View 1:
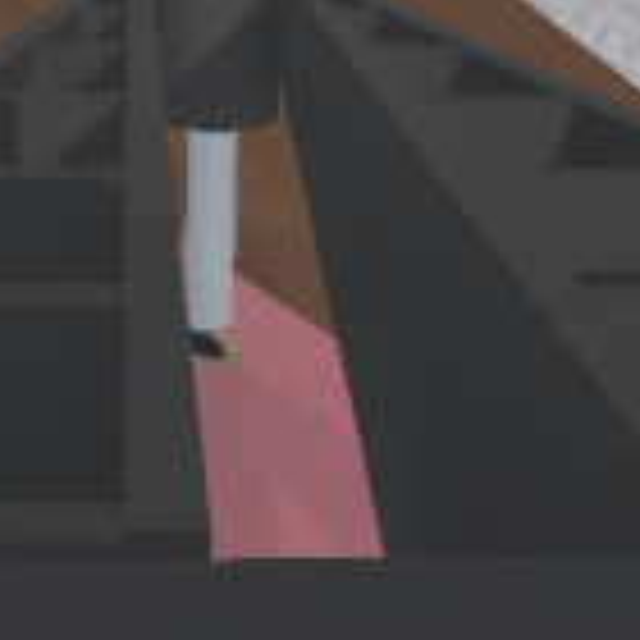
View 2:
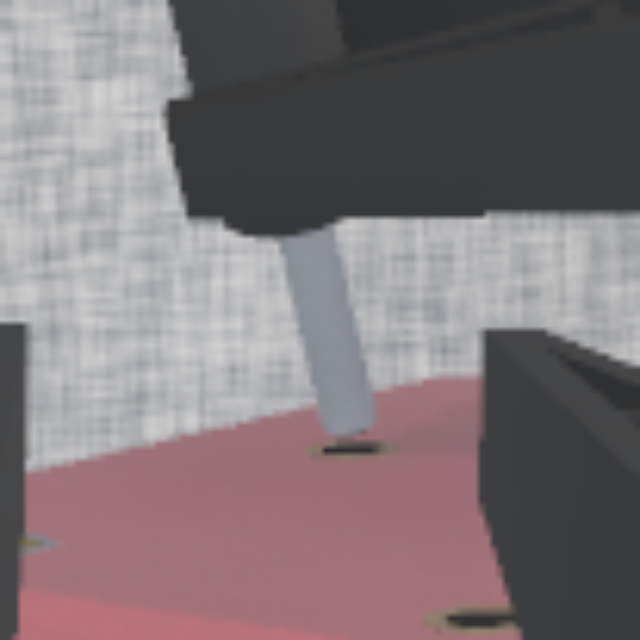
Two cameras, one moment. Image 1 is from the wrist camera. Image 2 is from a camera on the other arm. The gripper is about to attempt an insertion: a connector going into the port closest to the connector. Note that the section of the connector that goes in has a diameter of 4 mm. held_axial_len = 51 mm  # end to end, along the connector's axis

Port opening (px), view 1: [201, 344]
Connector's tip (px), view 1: [208, 327]
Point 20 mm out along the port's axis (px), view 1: [291, 134]
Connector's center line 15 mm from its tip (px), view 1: [212, 150]
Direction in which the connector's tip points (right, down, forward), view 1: [-0.02, 0.99, 0.11]
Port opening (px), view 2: [351, 449]
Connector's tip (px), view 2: [351, 427]
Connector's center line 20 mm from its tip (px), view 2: [291, 174]
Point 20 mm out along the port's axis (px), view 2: [344, 166]
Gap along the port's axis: 1.6 mm
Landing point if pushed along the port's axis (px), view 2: [351, 449]
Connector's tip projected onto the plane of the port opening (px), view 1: [201, 344]
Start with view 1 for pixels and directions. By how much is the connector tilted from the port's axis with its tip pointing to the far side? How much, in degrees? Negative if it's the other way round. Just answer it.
-4
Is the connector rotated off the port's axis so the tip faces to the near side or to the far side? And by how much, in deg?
4° to the near side
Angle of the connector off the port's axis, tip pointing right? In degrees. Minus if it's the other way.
21
